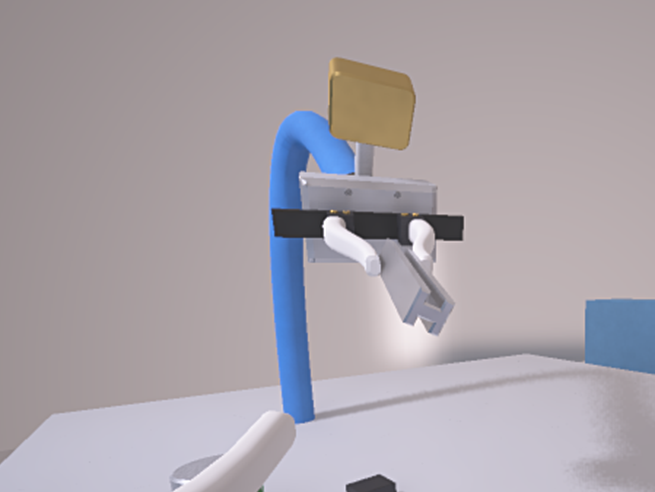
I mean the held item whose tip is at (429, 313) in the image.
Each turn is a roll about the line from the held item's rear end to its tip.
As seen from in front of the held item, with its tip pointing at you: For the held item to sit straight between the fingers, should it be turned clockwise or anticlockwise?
anticlockwise
